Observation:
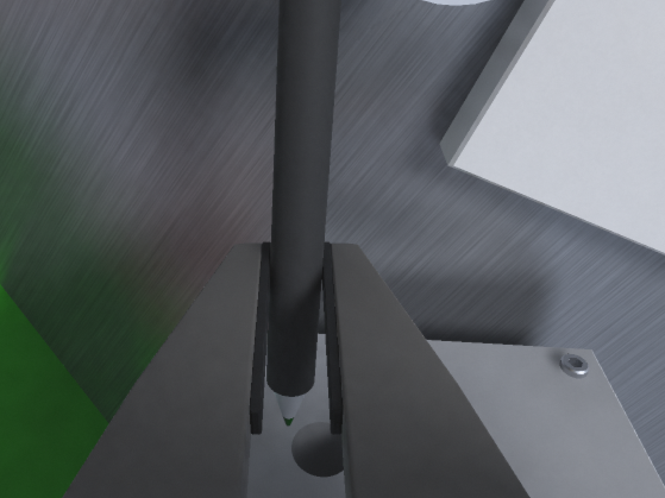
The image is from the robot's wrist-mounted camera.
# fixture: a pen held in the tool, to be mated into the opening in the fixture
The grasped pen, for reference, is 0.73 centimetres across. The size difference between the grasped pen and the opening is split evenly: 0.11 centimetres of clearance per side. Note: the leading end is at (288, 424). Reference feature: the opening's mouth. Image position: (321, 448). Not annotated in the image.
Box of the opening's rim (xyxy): [291, 422, 352, 477]
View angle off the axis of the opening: 37°
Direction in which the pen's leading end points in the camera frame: [-0.04, 0.94, 0.35]
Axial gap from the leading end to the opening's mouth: 3.0 mm
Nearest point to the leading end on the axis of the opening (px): (322, 434)
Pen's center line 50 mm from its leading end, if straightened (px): (294, 130)
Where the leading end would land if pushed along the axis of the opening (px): (287, 437)
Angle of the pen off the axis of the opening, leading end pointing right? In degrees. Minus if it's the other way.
-1
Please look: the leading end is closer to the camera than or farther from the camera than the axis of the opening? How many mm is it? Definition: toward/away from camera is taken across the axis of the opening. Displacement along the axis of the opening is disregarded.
Farther, 1.5 mm
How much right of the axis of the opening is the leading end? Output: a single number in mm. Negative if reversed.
-5.4
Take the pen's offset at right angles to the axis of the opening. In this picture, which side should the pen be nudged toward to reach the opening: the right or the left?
It should be nudged toward the right.
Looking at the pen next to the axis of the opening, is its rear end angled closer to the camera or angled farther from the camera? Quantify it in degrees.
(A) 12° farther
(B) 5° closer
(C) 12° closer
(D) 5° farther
D
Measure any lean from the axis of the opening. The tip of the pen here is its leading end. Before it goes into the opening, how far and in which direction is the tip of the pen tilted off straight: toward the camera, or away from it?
5° toward the camera
